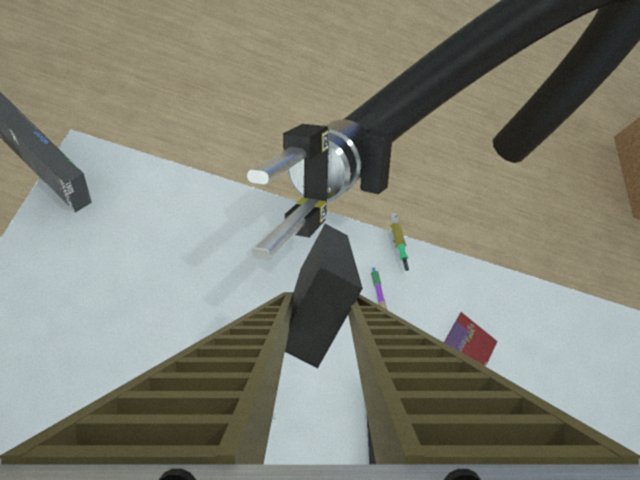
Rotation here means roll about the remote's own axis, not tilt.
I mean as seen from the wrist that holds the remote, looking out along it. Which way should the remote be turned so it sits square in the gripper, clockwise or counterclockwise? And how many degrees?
counterclockwise, 28°
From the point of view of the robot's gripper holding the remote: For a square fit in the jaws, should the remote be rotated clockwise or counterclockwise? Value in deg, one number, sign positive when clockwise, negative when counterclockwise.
-28
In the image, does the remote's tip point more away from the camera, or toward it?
away
